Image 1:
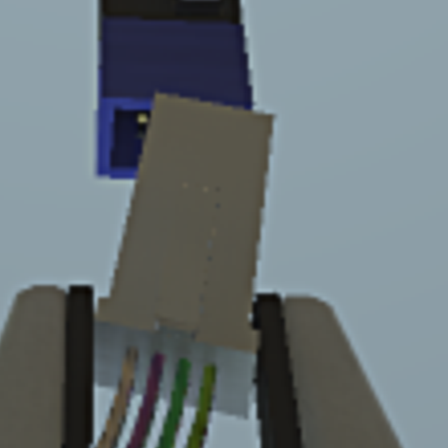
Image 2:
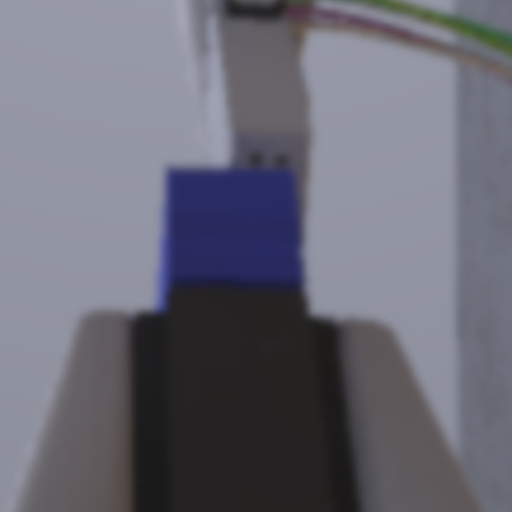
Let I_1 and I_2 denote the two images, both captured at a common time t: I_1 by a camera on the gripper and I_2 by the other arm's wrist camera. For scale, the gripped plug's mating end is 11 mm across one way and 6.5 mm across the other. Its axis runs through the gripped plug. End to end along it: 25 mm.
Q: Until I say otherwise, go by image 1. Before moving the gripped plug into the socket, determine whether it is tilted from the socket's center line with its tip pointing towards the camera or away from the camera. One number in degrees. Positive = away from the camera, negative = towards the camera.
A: 1
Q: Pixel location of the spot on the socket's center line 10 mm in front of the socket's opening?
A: (178, 228)
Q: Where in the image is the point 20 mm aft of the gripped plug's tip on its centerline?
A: (179, 316)
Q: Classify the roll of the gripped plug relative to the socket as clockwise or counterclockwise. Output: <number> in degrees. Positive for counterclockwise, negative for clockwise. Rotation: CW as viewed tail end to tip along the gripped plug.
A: 0
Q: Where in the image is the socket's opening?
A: (173, 141)
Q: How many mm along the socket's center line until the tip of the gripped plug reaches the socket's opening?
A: 1.5 mm
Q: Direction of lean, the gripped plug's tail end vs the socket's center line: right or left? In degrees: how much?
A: left, 11°
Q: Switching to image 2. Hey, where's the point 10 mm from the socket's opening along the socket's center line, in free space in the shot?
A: (218, 153)
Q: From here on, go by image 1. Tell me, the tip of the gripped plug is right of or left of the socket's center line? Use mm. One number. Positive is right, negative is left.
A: 3.7
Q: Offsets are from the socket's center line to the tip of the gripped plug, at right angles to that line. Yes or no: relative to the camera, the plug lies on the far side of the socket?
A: No
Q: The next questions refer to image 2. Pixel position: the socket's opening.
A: (223, 243)
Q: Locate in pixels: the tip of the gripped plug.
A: (266, 196)
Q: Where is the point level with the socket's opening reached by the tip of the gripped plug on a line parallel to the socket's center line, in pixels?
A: (267, 210)
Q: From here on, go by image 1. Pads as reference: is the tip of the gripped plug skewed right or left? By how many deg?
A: right, 11°
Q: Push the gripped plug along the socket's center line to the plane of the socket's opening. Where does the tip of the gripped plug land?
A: (211, 116)
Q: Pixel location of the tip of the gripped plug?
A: (212, 128)
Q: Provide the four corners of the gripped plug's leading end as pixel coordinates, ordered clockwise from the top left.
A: (156, 90), (274, 112), (267, 166), (151, 143)
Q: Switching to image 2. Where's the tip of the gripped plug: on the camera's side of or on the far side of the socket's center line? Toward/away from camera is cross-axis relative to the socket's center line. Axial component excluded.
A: camera's side
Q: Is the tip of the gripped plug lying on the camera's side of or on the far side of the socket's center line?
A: camera's side
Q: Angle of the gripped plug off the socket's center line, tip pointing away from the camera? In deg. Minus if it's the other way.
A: -11
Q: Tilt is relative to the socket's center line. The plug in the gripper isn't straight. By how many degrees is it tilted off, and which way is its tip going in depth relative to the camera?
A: 11°, tip toward the camera
